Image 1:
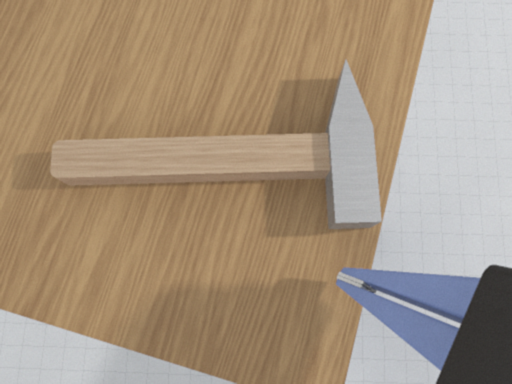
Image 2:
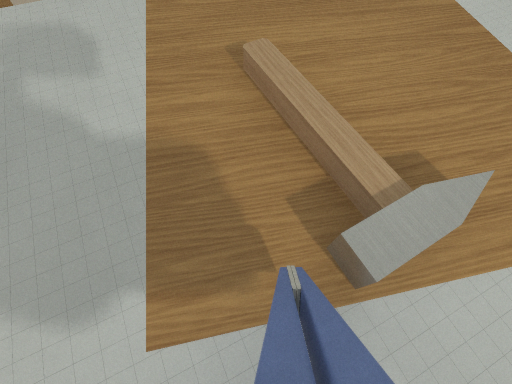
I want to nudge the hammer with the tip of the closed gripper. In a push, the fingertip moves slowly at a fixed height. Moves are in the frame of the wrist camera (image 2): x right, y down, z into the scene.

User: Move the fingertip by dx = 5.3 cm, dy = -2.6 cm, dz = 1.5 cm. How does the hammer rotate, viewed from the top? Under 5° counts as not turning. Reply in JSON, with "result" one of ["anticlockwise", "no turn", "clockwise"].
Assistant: {"result": "no turn"}

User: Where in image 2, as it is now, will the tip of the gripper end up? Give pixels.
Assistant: [386, 220]
